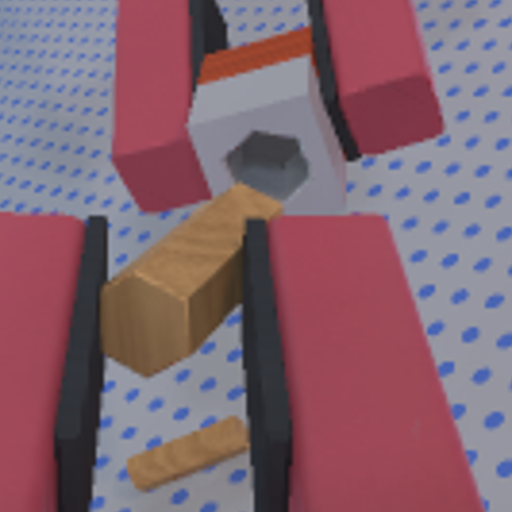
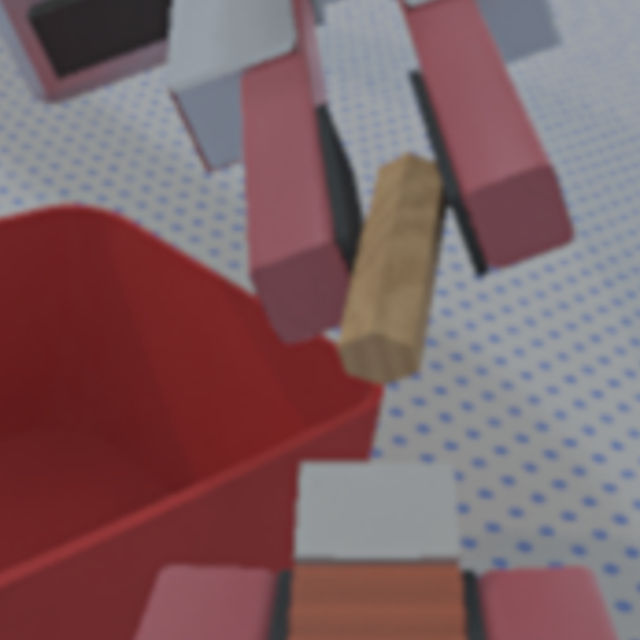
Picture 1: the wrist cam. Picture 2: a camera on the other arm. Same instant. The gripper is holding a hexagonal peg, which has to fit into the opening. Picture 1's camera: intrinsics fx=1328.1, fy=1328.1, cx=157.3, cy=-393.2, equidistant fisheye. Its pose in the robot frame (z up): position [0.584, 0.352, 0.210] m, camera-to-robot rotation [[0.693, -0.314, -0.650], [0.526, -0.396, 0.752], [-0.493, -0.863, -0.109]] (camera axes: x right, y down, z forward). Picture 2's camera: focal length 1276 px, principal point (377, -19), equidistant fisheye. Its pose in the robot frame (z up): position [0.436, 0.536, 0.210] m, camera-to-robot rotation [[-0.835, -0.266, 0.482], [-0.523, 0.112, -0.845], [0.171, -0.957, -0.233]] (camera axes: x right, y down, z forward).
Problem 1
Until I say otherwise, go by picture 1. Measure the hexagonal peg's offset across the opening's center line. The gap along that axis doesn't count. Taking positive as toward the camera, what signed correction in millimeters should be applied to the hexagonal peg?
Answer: -3.5 mm

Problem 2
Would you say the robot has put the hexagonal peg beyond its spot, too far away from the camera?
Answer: No

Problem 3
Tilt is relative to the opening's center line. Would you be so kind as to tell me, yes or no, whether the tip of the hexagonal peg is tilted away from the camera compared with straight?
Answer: Yes

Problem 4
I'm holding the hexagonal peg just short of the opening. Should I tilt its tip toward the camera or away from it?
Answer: Toward the camera.

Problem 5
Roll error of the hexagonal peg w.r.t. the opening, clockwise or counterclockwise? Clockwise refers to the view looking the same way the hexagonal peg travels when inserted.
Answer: Clockwise

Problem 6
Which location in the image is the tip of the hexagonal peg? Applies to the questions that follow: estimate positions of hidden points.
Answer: (244, 227)

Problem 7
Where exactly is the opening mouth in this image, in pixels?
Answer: (267, 169)

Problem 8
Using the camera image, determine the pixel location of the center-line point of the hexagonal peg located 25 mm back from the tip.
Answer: (157, 310)

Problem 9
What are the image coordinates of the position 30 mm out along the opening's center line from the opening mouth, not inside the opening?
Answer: (252, 303)

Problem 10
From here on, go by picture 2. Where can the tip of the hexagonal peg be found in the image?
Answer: (378, 360)

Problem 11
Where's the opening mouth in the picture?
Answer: (377, 520)

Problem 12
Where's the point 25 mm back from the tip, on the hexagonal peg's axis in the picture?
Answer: (410, 201)

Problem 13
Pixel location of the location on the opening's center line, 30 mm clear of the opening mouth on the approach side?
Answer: (377, 339)

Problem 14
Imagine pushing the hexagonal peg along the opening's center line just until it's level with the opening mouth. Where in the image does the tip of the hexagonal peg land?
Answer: (378, 493)

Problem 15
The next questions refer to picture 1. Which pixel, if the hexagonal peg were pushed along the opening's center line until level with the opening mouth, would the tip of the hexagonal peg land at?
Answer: (256, 141)
